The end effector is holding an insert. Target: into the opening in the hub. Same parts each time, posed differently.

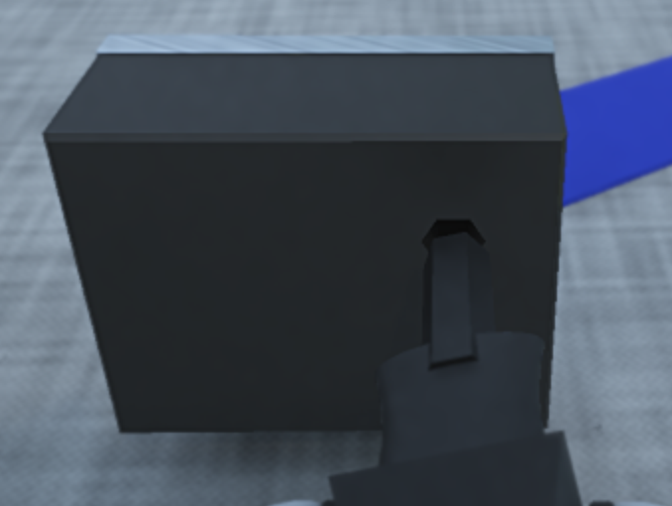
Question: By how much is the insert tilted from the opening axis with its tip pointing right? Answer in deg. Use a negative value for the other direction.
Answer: -1

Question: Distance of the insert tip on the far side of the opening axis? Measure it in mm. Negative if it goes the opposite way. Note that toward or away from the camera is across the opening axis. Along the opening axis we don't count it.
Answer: -4

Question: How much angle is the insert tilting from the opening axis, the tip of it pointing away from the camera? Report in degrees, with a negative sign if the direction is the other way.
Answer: +4

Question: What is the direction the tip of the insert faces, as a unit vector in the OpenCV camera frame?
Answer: [-0.04, -0.46, 0.89]

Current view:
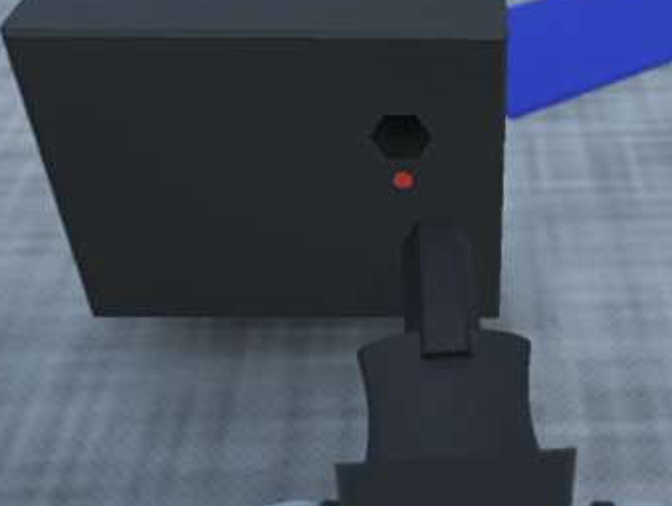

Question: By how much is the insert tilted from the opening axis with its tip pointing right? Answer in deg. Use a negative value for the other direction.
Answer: -4

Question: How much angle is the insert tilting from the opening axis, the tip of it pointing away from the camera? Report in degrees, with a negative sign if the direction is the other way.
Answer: +5

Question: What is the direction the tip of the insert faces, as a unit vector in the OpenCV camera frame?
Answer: [-0.09, -0.52, 0.85]

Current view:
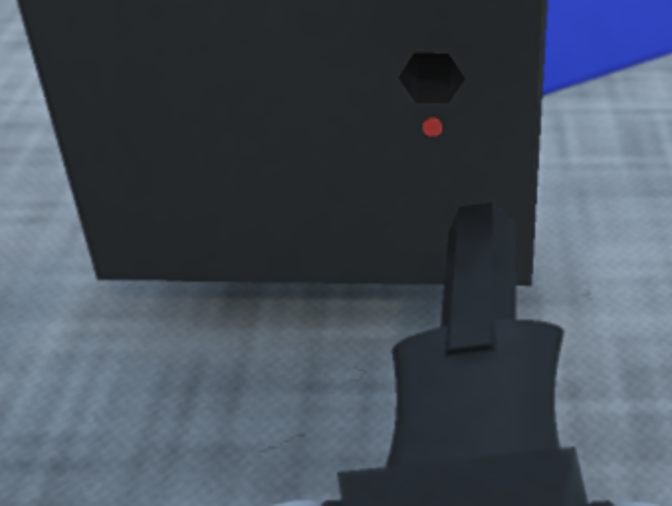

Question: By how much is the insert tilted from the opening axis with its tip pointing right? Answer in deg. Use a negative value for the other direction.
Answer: +1

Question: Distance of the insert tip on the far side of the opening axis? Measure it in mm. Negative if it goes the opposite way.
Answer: +8

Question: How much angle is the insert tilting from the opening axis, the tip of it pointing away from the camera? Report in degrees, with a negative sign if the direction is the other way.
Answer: 0

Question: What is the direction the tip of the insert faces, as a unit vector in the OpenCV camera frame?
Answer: [0.02, -0.56, 0.83]

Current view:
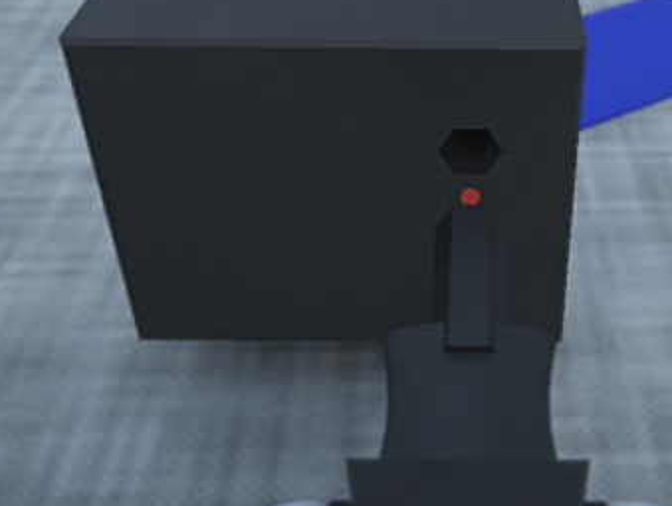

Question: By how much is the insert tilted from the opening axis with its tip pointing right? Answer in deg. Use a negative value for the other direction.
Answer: 0

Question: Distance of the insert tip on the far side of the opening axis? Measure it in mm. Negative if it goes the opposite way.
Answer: 0

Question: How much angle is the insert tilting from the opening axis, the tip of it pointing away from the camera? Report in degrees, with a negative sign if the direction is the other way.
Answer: 0

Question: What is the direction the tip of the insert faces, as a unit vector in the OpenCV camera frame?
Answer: [-0.01, -0.56, 0.83]

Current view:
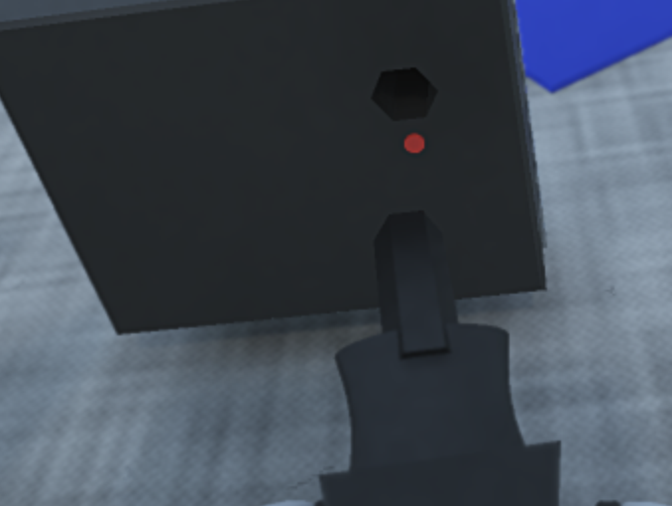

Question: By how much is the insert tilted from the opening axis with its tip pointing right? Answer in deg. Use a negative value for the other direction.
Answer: -8

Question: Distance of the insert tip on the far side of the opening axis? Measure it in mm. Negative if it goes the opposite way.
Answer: +8

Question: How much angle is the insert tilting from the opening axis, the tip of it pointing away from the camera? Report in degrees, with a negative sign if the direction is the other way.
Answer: +2

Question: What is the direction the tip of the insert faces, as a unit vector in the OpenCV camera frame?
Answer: [-0.15, -0.54, 0.83]

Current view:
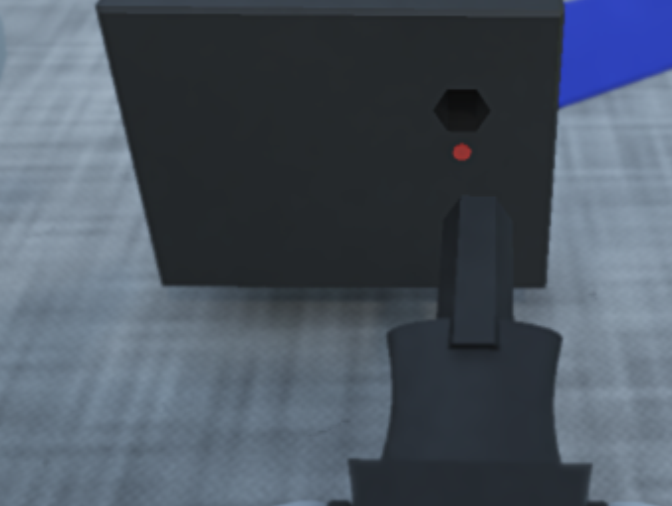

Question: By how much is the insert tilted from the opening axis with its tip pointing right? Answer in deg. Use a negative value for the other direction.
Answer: +1

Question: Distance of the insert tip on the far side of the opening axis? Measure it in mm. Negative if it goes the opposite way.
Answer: -4

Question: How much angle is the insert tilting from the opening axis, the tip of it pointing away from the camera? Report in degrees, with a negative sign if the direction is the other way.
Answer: -2

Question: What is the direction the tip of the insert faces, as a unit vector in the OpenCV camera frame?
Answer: [0.01, -0.59, 0.81]

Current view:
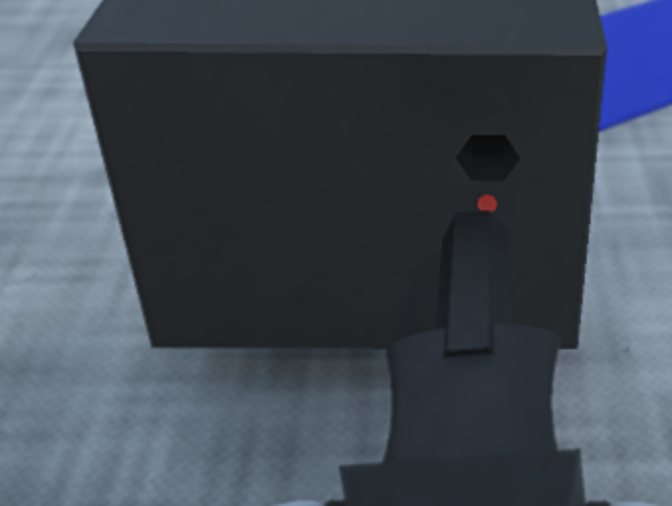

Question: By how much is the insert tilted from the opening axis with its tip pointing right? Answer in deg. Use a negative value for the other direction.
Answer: +1

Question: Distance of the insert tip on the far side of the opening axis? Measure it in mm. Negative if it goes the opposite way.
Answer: +1

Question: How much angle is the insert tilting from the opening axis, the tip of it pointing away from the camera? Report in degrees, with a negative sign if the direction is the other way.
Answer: +2

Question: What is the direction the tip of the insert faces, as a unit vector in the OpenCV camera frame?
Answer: [0.01, -0.54, 0.84]

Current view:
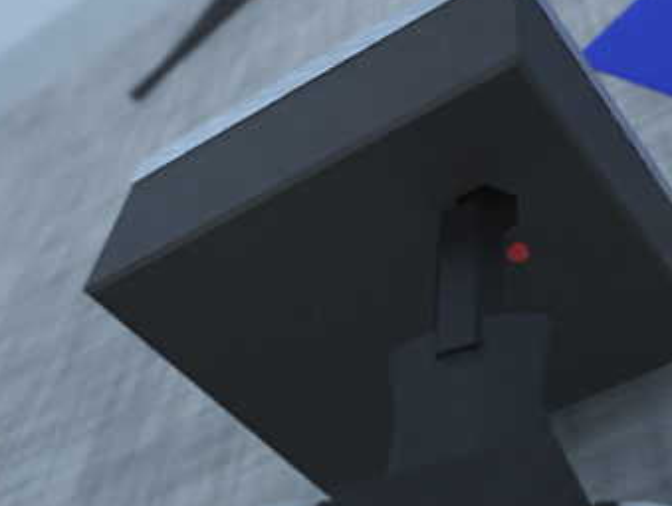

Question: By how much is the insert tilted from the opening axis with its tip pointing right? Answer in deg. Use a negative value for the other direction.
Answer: 0

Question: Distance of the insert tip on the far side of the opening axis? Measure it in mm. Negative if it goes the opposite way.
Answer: +1

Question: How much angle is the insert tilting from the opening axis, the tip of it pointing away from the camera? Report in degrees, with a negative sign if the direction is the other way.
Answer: 0

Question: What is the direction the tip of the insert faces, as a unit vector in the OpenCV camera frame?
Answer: [-0.01, -0.56, 0.83]
